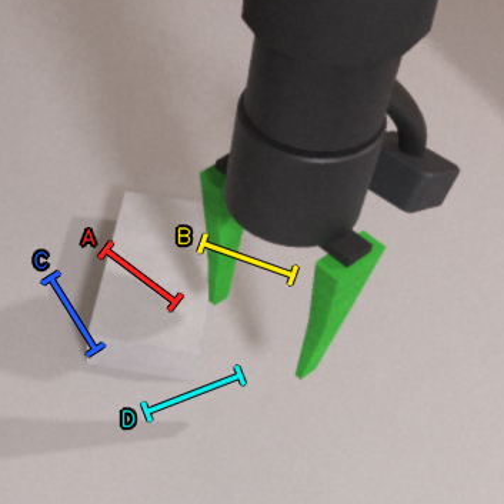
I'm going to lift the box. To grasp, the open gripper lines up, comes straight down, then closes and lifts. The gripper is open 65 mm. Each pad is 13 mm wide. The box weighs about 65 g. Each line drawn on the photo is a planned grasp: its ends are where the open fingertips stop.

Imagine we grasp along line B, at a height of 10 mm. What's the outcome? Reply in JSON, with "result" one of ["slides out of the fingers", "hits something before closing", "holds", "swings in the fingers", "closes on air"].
{"result": "hits something before closing"}
